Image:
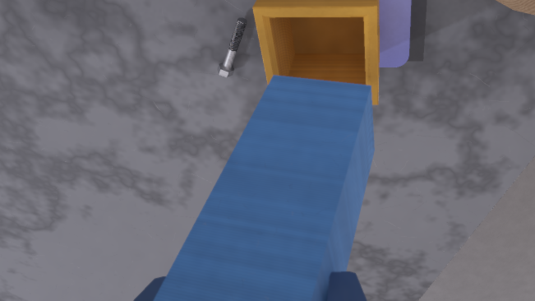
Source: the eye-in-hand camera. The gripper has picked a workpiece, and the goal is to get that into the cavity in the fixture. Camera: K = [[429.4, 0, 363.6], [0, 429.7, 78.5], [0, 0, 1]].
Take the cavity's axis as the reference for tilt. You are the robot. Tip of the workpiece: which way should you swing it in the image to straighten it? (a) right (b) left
b
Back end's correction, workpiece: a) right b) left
a
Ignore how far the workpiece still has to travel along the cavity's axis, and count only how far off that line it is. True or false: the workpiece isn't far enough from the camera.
False
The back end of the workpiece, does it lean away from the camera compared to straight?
Yes
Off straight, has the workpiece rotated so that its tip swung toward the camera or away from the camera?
Toward the camera
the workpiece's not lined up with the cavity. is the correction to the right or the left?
to the left
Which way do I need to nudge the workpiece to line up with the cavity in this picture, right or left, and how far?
Left, 7.1 mm
